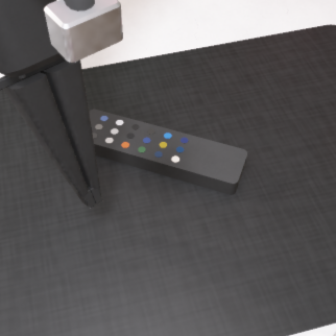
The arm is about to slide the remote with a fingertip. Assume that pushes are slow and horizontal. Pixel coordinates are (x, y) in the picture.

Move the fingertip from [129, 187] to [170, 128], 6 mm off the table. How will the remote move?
It slides, and turns clockwise by about 40° (seen from above).
